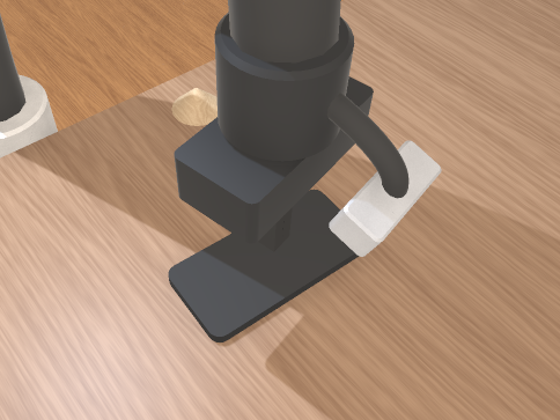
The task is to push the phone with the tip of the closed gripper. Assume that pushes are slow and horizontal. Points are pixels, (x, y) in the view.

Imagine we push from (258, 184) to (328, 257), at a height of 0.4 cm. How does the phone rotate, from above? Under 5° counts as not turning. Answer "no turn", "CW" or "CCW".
CW
